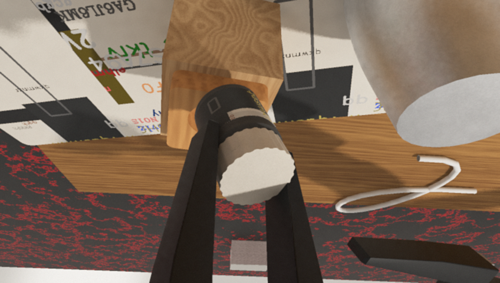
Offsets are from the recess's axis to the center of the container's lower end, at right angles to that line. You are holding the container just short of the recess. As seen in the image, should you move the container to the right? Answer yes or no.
No
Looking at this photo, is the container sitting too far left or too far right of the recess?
It's sitting too far right.
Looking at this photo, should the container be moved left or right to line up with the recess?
It should be moved left.
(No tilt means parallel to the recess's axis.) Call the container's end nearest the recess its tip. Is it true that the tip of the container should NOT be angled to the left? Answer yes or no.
yes
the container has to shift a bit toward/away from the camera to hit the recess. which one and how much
away, 22.2 mm
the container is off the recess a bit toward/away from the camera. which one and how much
toward, 22.2 mm
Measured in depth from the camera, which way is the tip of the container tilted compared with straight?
Away from the camera
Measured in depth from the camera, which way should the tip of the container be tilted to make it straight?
Toward the camera
